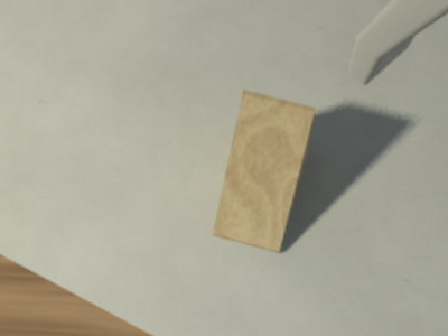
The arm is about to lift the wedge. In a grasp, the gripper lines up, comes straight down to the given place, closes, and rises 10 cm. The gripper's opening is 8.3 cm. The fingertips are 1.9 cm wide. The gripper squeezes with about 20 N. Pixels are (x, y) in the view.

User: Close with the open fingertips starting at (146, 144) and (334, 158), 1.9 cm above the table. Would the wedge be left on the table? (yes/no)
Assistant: no
